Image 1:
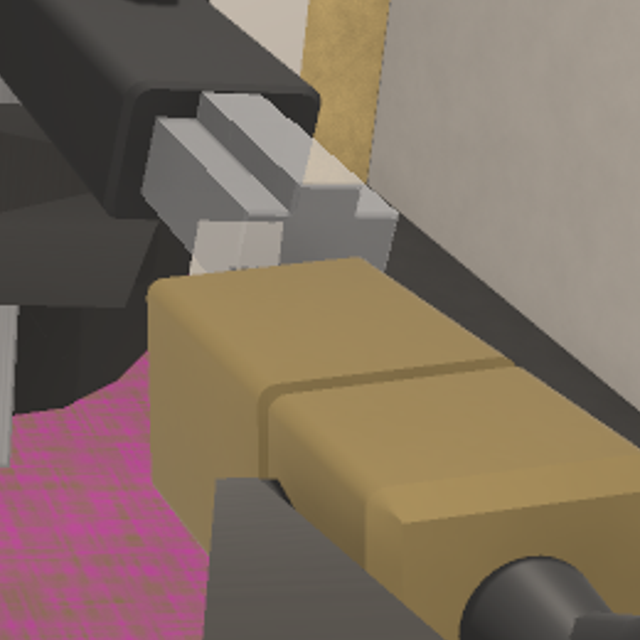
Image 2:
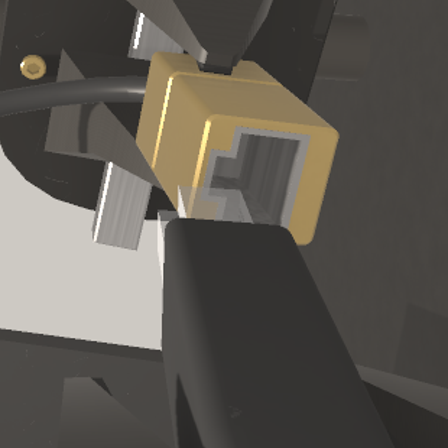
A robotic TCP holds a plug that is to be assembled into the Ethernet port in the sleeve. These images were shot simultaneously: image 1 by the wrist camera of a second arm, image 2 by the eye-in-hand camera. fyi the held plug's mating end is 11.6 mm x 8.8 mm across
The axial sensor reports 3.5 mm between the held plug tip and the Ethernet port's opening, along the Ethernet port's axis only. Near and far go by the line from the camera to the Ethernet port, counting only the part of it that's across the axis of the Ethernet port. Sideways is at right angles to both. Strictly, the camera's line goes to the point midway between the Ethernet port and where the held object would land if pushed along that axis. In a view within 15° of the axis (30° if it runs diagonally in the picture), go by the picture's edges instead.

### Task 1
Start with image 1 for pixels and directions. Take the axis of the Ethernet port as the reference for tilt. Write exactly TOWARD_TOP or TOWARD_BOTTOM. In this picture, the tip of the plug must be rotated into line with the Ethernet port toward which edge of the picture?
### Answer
TOWARD_TOP
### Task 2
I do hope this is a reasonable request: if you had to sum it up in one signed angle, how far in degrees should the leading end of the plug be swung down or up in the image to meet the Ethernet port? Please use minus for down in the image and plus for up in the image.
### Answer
+6.5°
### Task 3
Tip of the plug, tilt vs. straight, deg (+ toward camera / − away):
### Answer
-7.8°
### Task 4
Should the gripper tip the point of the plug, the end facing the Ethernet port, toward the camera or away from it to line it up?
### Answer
Toward the camera
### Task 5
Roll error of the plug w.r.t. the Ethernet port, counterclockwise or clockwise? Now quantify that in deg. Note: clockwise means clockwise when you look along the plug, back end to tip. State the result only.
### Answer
Counterclockwise, 8.3°
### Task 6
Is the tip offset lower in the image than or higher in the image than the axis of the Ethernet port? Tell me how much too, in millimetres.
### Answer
Higher, 8.5 mm
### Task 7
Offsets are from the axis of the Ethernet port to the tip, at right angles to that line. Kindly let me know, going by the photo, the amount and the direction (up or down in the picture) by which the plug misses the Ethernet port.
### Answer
Up, 8.5 mm
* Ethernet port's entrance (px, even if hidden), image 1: (258, 372)
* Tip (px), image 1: (314, 256)
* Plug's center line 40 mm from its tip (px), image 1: (94, 33)
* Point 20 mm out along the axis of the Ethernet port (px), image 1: (141, 262)
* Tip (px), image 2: (207, 232)
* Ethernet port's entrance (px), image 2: (261, 181)
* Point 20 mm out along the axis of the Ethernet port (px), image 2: (332, 265)
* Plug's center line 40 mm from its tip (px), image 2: (266, 442)
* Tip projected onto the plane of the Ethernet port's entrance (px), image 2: (198, 218)
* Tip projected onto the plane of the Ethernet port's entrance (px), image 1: (341, 275)
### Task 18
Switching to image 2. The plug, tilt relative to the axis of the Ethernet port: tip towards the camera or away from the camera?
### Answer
Away
